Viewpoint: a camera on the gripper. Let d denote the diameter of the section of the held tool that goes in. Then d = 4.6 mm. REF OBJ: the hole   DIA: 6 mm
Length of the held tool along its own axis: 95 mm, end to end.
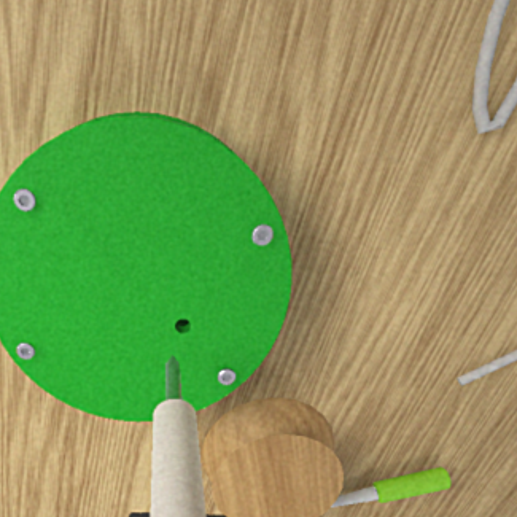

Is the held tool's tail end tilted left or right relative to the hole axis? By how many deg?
0°

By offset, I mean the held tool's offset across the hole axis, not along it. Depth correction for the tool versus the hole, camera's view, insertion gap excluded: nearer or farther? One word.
nearer

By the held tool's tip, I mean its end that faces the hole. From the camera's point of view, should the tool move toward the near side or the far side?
Toward the near side.
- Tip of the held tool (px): (172, 355)
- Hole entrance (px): (182, 326)
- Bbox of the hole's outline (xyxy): [174, 318, 190, 333]
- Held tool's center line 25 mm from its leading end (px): (173, 394)
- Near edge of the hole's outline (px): (182, 318)
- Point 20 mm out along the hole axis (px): (184, 350)
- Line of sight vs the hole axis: 24°
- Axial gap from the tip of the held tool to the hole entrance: 0.0196 m
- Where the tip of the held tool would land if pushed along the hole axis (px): (171, 331)
